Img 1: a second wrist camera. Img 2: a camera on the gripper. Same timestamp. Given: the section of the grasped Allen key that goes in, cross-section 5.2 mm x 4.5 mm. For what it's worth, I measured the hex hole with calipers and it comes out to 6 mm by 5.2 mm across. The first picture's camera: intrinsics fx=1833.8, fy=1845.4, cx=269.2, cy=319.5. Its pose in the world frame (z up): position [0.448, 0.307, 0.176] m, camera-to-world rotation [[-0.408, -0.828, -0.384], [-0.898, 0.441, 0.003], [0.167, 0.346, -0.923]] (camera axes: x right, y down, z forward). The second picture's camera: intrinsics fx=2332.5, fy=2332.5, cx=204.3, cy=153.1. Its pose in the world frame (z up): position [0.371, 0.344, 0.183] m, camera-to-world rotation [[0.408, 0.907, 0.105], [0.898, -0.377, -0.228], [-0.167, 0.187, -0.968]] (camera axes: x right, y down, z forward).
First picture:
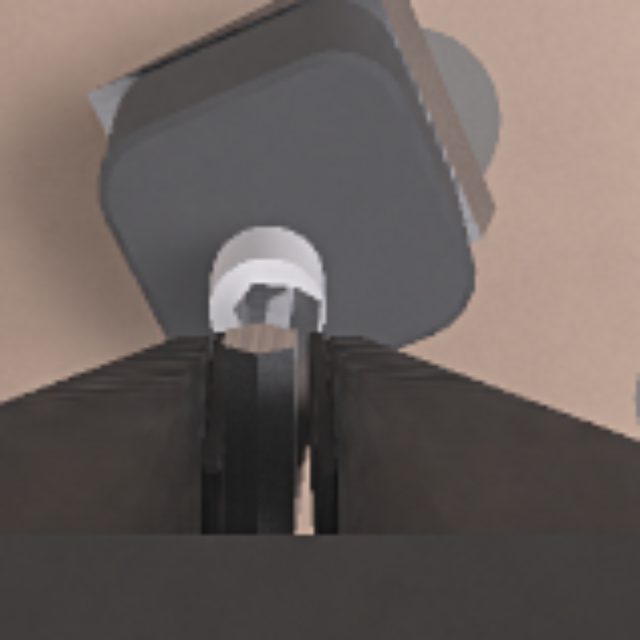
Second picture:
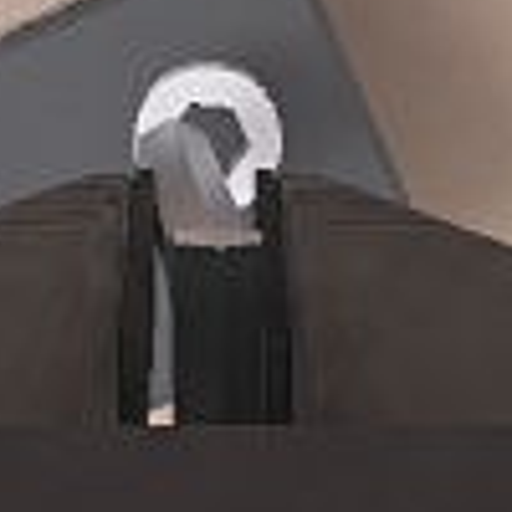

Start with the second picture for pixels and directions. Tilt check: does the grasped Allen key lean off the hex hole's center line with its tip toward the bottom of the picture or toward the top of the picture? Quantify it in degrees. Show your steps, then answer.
Tip at x=172, y=153
30 mm back along its center line: x=203, y=245
If it were straight, that would be at x=168, y=213
The difference has a component of 32.3 px toward the bottom of the picture
At about 17.88 px/mm, that's 32.3 / 17.88 = 1.8 mm
Its rear end leans asin(1.8 / 30) = 3° that way, so its tip points toward the top of the picture
So: 3° up
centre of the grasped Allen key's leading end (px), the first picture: x=295, y=313
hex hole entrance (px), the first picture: x=267, y=311
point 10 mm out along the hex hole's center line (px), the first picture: x=266, y=362
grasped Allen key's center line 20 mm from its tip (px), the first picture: x=280, y=409
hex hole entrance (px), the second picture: x=207, y=142
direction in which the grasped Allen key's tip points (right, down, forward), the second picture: [-0.07, -0.17, 0.98]
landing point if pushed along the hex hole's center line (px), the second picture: x=172, y=150
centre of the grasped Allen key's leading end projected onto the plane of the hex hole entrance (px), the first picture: x=295, y=305
